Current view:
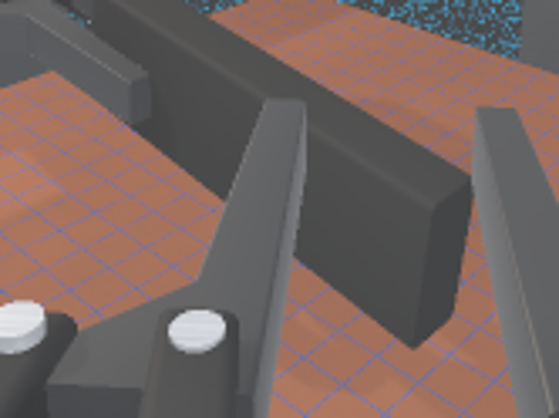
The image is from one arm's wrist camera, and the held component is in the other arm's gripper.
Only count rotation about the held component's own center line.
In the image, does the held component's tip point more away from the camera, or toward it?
toward
